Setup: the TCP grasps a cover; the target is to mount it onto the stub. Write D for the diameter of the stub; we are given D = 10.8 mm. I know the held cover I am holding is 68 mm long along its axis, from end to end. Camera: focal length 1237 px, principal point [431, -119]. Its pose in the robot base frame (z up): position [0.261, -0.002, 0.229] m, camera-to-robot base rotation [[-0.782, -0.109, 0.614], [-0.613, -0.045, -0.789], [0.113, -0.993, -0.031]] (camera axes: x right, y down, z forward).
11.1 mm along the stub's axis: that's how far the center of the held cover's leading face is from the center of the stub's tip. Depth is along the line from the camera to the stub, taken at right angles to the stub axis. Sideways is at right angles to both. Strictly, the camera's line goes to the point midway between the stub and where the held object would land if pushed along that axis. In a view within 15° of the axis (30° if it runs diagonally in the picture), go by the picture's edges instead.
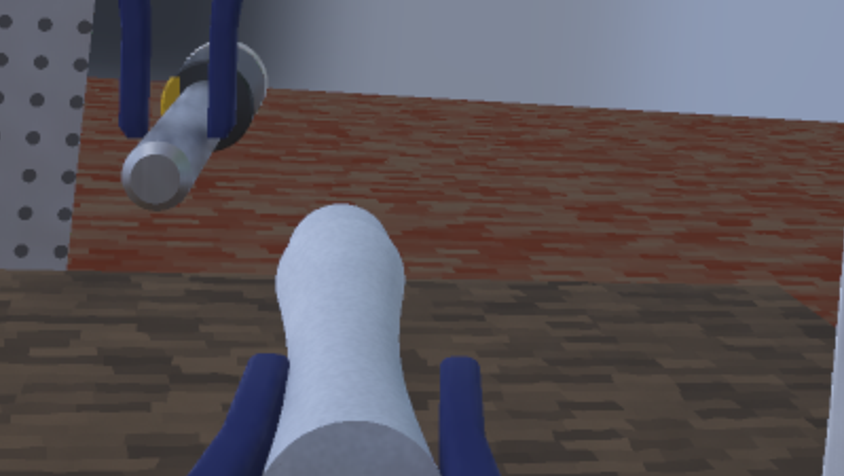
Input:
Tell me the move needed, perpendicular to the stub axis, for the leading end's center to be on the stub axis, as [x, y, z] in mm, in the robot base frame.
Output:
[22.3, 18.6, 5.0]
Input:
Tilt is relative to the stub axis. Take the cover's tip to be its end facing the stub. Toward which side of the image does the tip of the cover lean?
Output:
Left
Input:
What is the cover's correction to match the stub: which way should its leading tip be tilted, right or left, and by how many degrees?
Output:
Right, 3.3 degrees
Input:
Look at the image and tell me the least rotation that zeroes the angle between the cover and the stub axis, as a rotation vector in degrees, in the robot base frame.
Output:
[0, 0, -3]
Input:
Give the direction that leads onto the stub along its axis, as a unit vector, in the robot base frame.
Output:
[0.64, -0.77, -0.01]
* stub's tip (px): [155, 179]
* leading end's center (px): [339, 254]
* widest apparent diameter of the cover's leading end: 105 px
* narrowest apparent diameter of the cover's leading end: 101 px
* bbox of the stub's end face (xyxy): [130, 154, 180, 203]
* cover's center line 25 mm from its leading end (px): [342, 323]
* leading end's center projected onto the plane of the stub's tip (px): [342, 231]
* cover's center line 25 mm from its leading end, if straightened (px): [331, 321]
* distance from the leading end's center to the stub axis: 29.5 mm
